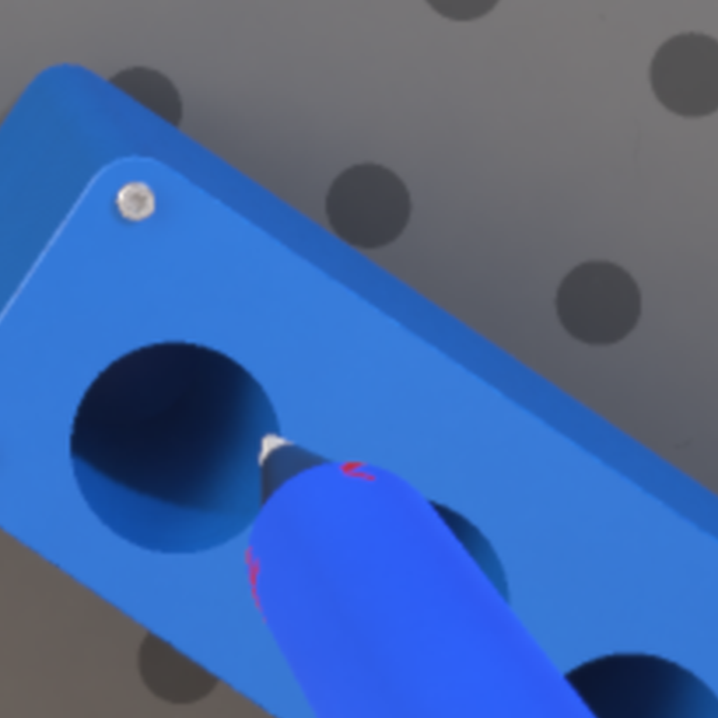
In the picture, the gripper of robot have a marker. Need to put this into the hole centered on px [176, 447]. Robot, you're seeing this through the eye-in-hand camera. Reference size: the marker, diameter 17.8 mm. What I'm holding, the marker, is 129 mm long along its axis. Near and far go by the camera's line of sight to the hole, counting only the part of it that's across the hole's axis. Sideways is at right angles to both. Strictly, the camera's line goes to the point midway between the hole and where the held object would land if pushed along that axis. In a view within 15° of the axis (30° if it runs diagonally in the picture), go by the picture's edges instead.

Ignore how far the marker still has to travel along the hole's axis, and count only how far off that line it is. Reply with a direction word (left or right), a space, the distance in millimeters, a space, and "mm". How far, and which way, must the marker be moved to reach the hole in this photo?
left 9.1 mm
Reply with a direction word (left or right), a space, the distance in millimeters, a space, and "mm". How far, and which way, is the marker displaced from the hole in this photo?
right 9.1 mm
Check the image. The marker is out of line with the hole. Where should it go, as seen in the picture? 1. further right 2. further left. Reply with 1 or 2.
2
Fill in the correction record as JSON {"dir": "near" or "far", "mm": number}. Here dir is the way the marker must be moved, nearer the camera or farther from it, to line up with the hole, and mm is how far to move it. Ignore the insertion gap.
{"dir": "far", "mm": 13.7}
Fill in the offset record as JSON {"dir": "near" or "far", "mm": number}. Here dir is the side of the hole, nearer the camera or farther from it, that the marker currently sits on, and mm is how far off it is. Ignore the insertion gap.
{"dir": "near", "mm": 13.7}
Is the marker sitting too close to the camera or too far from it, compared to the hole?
Too close
